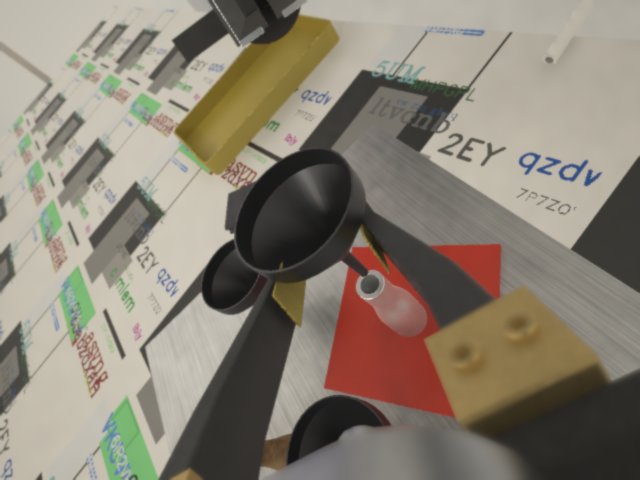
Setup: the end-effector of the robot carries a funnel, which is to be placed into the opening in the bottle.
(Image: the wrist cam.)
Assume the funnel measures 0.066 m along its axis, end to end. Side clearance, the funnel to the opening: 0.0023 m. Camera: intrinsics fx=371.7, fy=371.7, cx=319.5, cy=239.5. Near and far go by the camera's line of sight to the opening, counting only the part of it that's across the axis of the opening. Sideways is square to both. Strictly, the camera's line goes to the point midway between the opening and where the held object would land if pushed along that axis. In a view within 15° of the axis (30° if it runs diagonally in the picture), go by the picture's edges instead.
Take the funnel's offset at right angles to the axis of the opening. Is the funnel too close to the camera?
No.
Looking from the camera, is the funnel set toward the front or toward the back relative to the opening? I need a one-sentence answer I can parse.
It is set toward the back.
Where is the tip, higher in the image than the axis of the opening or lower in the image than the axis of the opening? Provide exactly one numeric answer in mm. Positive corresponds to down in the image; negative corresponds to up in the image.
-2.6
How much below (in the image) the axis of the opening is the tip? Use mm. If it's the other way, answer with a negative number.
-2.6
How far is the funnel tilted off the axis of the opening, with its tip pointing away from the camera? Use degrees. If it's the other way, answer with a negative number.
-2
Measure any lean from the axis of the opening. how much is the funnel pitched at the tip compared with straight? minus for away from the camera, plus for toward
+2°
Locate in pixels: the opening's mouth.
(369, 284)
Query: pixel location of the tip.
(364, 272)
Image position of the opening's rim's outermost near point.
(376, 290)
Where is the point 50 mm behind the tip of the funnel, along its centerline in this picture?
(310, 225)
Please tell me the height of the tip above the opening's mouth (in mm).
8.7 mm
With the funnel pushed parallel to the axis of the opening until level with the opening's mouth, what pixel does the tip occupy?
(370, 278)
